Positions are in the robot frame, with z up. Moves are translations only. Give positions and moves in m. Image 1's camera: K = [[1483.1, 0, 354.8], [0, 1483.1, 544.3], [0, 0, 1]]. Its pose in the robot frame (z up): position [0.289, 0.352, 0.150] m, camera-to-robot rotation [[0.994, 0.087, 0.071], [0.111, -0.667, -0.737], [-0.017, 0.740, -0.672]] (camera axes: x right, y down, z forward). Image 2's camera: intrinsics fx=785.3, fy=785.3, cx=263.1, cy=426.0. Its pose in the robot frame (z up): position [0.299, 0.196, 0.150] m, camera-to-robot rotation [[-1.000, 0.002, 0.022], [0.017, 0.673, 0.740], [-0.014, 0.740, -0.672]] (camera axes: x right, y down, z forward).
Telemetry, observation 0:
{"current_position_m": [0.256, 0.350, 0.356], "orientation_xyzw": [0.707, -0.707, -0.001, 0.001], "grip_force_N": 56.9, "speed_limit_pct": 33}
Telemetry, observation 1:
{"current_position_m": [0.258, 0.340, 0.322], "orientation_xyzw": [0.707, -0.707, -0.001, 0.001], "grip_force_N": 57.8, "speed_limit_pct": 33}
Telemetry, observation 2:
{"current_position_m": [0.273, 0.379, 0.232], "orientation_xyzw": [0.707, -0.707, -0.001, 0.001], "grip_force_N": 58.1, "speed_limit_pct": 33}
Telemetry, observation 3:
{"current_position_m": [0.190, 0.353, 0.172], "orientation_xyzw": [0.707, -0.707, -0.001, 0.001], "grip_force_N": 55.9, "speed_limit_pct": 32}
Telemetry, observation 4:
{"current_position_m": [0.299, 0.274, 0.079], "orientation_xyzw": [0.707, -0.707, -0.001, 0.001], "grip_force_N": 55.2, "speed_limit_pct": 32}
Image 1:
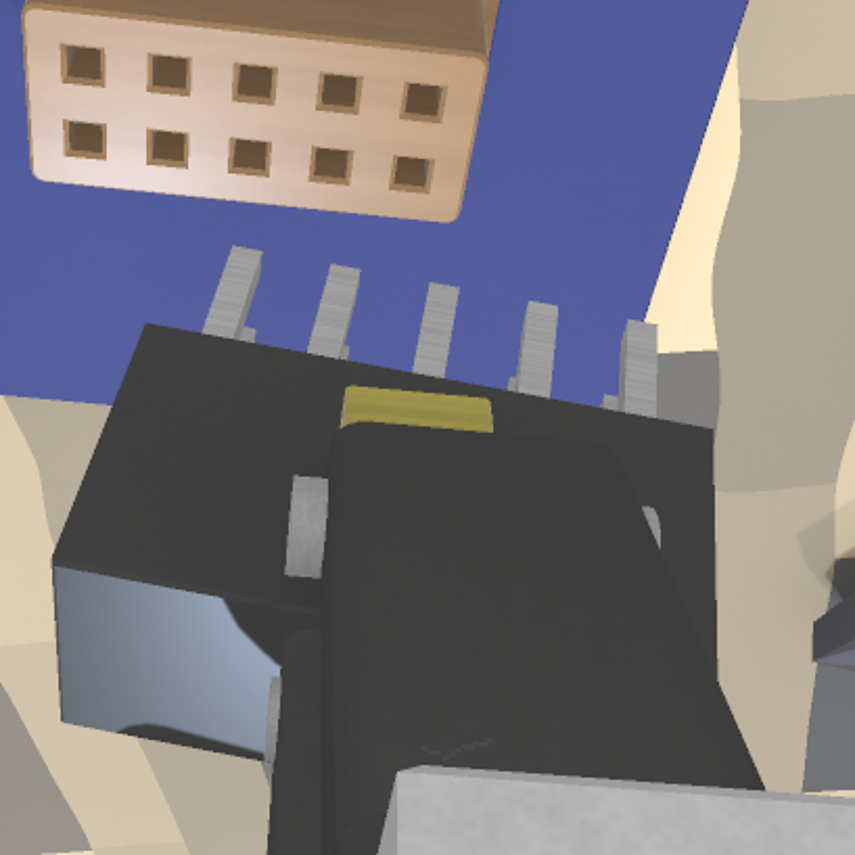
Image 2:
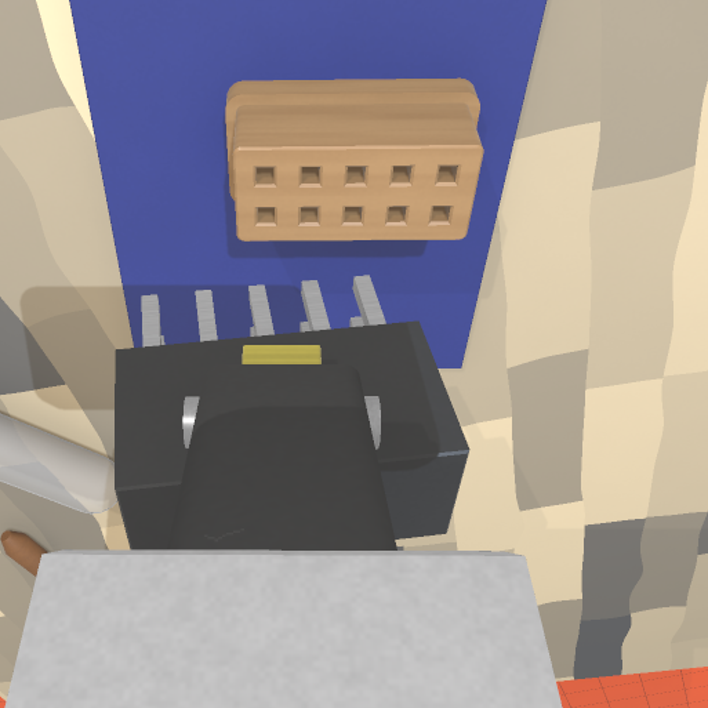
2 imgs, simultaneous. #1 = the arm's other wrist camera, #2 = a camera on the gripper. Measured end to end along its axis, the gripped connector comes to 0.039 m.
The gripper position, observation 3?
[0.190, 0.353, 0.172]

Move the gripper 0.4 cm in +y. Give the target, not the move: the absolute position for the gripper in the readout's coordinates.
[0.299, 0.278, 0.079]
